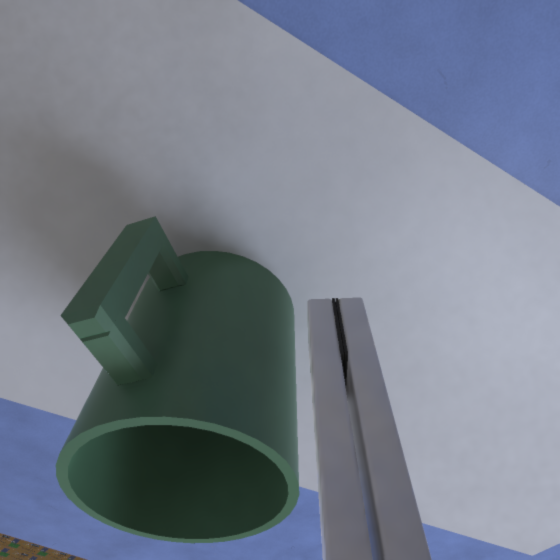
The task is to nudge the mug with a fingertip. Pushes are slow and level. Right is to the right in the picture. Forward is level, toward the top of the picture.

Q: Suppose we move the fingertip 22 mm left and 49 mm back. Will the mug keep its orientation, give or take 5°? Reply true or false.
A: false

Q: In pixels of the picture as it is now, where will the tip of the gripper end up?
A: (259, 427)

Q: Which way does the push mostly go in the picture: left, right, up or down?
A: down

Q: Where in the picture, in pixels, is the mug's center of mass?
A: (199, 363)
